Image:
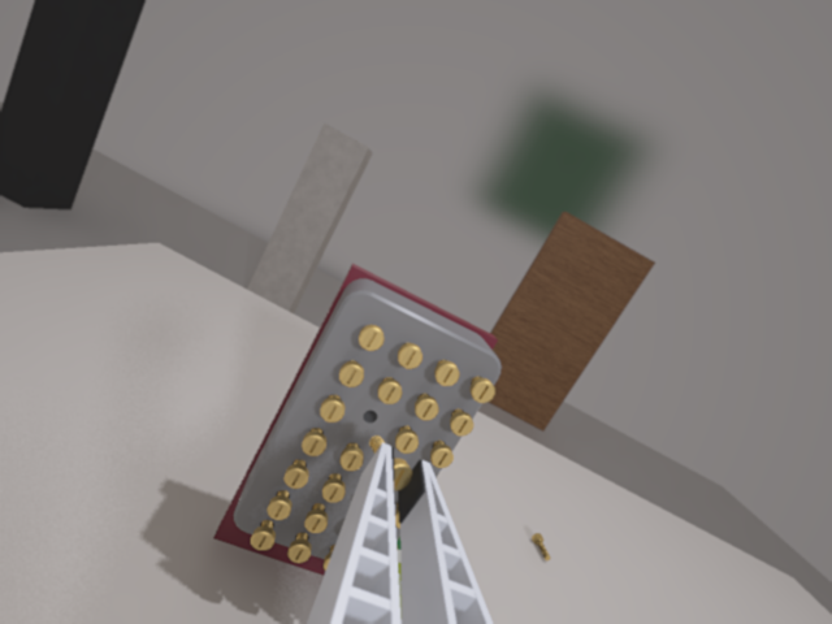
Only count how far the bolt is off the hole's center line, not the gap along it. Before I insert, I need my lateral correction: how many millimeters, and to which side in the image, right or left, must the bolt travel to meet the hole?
2.0 mm, left

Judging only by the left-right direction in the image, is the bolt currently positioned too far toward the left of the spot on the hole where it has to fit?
No

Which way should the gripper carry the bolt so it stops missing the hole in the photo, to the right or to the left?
It should carry it to the left.

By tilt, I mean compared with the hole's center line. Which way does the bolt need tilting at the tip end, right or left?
Right

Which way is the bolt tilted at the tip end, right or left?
Left

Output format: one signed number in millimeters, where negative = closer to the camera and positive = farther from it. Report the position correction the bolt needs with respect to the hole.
5.7
